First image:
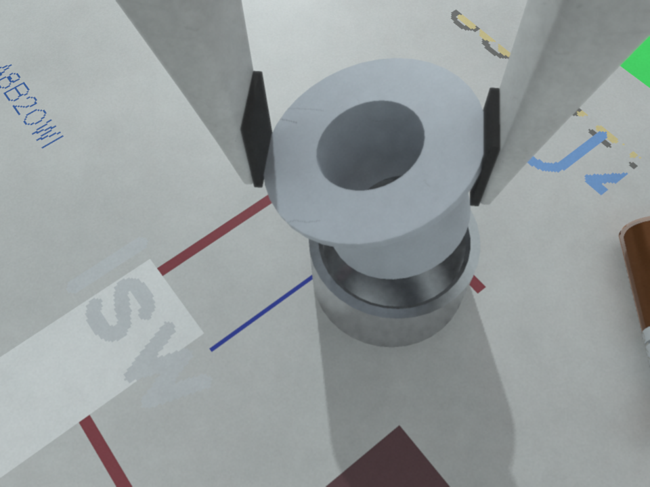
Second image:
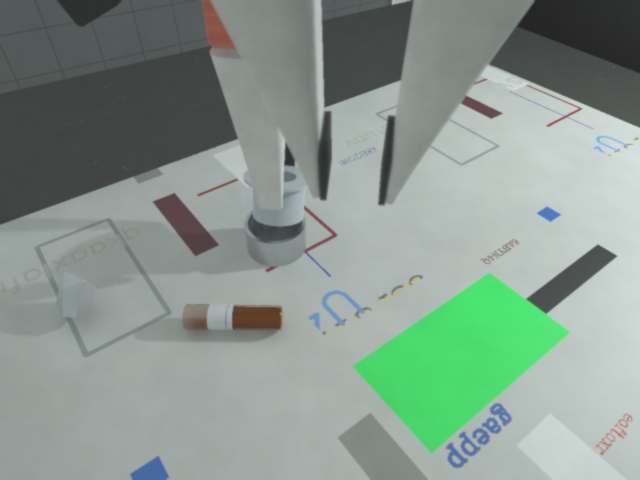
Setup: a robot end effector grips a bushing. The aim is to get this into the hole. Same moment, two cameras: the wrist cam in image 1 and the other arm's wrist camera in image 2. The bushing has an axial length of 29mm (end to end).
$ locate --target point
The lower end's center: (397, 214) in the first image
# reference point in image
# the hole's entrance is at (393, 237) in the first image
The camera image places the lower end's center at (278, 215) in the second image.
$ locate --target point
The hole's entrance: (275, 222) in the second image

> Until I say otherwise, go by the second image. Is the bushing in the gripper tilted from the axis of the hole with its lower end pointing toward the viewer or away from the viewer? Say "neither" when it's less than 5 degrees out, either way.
Toward
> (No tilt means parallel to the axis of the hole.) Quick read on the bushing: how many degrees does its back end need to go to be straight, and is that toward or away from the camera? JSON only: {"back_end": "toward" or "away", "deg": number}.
{"back_end": "toward", "deg": 16}
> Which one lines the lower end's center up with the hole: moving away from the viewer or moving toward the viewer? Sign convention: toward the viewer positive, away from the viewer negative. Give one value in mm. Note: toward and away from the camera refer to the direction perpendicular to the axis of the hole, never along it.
-1
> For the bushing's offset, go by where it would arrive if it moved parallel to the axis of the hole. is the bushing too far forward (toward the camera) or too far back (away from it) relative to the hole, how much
too far forward, 1 mm
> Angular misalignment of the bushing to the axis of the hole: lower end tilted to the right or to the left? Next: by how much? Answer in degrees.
5 degrees left
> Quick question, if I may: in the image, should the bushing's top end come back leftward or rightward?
It should come back 5° leftward.
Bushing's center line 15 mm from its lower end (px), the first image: (384, 181)
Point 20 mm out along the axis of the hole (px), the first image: (400, 198)
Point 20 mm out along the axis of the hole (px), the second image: (273, 200)
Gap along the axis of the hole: 7 mm
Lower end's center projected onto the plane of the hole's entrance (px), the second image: (278, 222)
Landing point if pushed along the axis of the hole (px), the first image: (395, 228)
